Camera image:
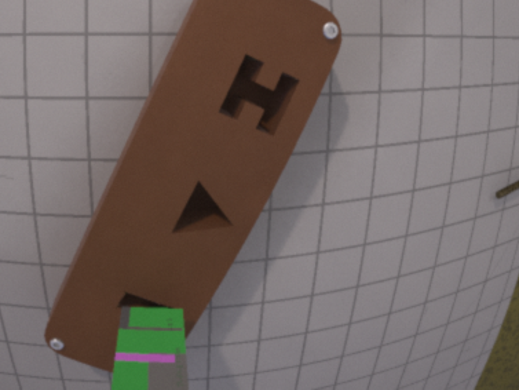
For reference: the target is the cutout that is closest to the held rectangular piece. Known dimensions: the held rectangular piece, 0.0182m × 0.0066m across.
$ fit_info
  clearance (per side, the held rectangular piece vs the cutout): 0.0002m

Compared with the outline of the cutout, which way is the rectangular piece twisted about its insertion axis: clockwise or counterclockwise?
It's twisted counterclockwise.

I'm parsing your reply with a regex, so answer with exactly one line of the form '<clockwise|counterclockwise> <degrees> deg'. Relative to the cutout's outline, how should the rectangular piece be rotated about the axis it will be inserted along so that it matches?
clockwise 23 deg

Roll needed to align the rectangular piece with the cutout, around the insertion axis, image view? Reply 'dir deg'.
cw 23

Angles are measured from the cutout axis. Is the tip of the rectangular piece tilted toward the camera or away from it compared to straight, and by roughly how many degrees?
Toward the camera, 3°

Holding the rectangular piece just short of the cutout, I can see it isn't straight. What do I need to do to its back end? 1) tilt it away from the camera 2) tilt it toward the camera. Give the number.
2

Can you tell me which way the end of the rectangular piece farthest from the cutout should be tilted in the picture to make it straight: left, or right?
Right

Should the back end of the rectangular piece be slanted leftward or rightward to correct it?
It should be slanted rightward.

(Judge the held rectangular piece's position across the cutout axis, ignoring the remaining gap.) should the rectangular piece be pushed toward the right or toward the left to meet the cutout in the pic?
toward the left

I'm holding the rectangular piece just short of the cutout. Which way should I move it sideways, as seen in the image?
Left.

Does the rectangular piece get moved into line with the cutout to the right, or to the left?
left

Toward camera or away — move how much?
2 mm away from the camera.
